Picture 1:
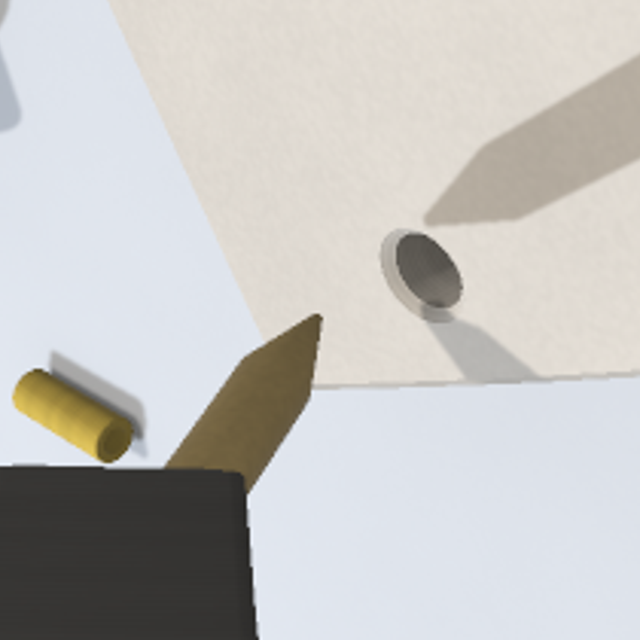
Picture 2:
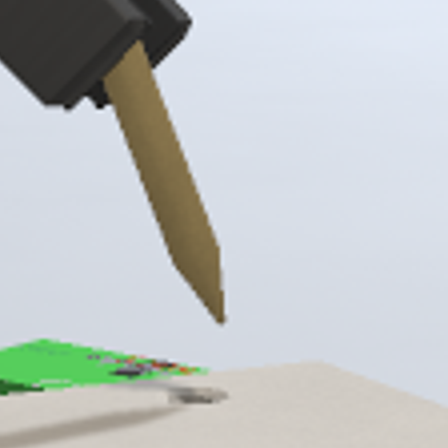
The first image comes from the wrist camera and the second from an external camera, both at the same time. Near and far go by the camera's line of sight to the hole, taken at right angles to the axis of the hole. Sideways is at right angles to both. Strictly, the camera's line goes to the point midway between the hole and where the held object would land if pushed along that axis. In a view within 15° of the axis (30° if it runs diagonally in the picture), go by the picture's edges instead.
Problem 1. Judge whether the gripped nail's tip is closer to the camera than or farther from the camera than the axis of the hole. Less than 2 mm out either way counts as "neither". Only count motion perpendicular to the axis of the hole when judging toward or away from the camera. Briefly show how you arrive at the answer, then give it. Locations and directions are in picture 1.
Picture 1: tip at (317, 317), hole at (421, 276)
Picture 2: tip at (222, 323), hole at (192, 394)
Let g be the gap along the axis, d the offset away from picture 1's camera, and s the offset downward in picture 1
s ≈ -2.1 mm
In picture 1 it looks 8.1 mm out along the axis: 0.79 g + 0.61 d + 0.01 s = 8.1
In picture 2 it looks 3.3 mm across the axis (right is positive): 0.63 d - 0.78 s = 3.3
Solving: g = 8.2 mm, d = 2.6 mm
=> farther

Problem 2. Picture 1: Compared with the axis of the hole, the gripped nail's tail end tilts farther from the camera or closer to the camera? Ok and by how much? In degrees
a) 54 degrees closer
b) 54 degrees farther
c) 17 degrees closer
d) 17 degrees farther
c

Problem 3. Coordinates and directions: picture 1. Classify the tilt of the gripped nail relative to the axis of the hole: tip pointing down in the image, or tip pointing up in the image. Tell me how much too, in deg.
14 degrees up
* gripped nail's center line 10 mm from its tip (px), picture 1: (265, 394)
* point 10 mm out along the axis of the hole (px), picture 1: (334, 340)
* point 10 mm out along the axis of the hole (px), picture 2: (193, 308)
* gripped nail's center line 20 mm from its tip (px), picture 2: (160, 163)
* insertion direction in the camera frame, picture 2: [0.00, 1.00, 0.06]
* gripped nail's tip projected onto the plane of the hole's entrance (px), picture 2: (221, 394)
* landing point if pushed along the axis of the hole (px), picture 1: (388, 266)

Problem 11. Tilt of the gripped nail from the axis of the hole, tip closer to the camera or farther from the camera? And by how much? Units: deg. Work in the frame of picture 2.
4 degrees farther

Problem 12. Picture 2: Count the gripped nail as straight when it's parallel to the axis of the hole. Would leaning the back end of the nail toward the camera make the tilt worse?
Yes
